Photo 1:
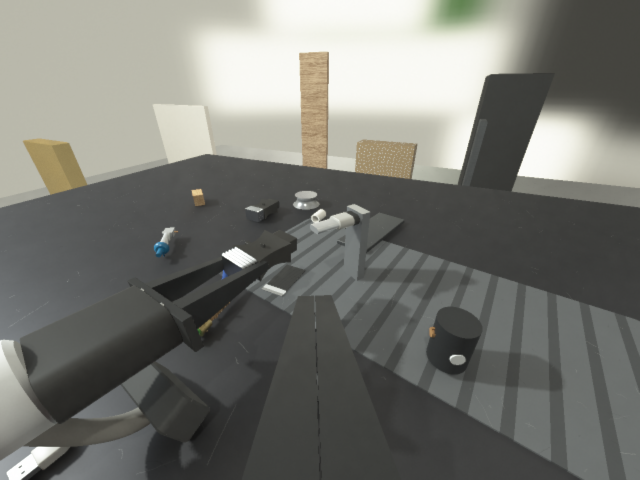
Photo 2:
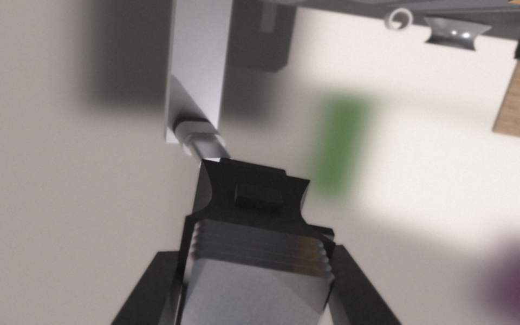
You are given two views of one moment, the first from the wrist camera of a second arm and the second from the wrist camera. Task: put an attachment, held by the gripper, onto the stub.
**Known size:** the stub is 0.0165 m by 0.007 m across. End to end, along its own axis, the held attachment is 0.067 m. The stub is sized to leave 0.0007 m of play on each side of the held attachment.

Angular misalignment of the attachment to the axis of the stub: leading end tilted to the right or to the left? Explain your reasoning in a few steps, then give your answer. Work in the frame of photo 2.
Leading end at [249, 181]
50 mm back along its center line: [252, 261]
If it were straight, that would be at [312, 262]
The difference has a component of 58.3 px to the left
At about 3.75 px/mm, that's 58.3 / 3.75 = 15.5 mm
Its rear end leans asin(15.5 / 50) = 18° that way, so its leading end points to the right
Answer: Right
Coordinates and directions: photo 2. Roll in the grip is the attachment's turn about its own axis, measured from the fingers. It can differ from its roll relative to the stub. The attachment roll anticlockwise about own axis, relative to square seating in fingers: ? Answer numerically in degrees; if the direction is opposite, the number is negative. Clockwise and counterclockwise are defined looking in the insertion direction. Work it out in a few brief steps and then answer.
Across its leading end, its midline runs from [216, 175] to [281, 187]
Square in the fingers, that would run from [215, 182] to [282, 180]
So it's rolled about 14° clockwise
Answer: -14
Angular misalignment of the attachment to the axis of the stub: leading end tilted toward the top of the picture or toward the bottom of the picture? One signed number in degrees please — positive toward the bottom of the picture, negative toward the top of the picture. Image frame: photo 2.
3
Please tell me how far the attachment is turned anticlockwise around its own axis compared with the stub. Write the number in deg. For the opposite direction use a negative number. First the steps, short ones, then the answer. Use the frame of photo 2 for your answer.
Across its leading end, its midline runs from [216, 175] to [281, 187]
Matched to the stub, that would run from [216, 177] to [282, 185]
So it's rolled about 4° clockwise
Answer: -4
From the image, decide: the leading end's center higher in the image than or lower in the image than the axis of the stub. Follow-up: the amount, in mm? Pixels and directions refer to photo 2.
Higher, 4.8 mm
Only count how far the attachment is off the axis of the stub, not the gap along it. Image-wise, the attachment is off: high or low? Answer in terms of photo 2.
High
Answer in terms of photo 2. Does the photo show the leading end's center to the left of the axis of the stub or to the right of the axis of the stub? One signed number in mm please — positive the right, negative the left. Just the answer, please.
4.3
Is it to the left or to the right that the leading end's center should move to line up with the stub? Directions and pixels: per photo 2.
Left
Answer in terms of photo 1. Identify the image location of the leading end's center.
[288, 239]
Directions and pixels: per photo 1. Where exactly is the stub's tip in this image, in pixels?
[313, 229]
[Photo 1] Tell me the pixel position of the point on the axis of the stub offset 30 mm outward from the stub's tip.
[288, 236]
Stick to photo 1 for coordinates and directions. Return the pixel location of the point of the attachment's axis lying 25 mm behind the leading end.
[270, 250]
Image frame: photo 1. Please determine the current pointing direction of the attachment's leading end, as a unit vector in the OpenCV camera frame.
[0.62, -0.39, 0.68]
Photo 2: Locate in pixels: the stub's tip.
[218, 165]
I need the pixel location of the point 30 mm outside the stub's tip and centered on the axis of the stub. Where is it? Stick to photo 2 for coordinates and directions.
[239, 197]
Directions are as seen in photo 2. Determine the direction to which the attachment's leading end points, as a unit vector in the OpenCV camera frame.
[-0.04, -0.36, 0.93]
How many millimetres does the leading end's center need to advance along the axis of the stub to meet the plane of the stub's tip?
28.4 mm
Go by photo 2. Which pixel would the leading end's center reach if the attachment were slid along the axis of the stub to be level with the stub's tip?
[227, 153]
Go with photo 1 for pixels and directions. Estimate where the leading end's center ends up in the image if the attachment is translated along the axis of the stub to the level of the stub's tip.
[312, 232]
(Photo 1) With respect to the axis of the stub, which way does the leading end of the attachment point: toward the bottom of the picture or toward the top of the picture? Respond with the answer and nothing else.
Up
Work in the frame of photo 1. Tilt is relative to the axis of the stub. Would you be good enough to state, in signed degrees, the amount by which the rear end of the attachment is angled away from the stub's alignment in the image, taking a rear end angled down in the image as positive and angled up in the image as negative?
+10°
